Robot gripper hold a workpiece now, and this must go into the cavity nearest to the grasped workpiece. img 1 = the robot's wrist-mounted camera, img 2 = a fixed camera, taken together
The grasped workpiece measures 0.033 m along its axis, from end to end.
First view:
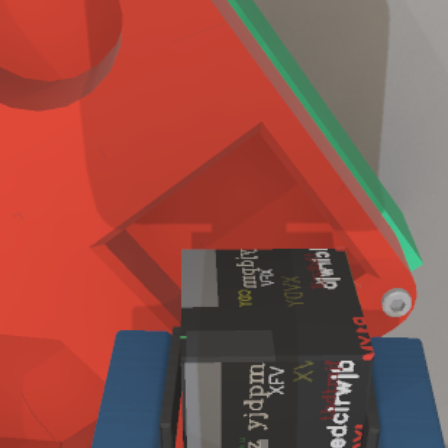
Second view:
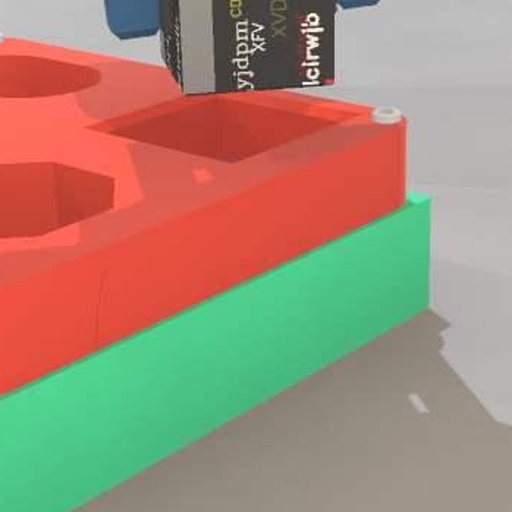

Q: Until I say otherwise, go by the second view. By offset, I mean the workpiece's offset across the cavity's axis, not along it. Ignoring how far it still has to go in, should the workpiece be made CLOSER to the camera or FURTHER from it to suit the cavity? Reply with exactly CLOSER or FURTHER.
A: FURTHER
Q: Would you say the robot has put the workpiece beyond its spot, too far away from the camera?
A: No
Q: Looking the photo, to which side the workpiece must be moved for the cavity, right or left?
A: Left
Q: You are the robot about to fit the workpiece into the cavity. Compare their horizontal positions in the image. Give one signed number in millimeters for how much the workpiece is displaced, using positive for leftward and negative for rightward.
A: -4.6 mm
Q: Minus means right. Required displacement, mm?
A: 4.6 mm
